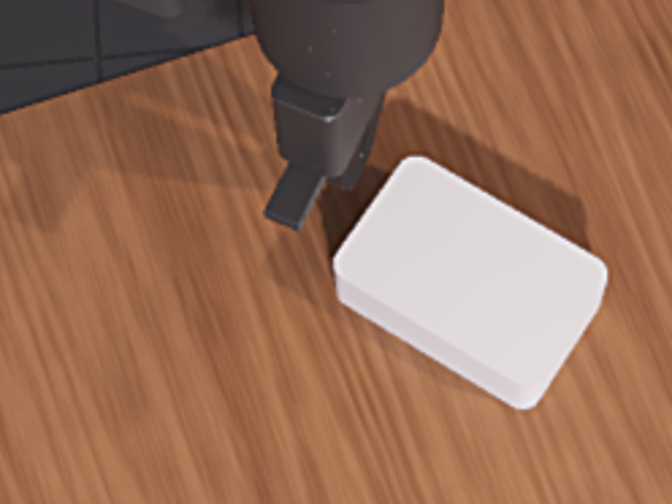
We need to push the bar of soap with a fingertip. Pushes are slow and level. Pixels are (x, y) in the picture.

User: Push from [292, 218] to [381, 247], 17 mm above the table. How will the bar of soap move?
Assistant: It slides along with almost no turn.
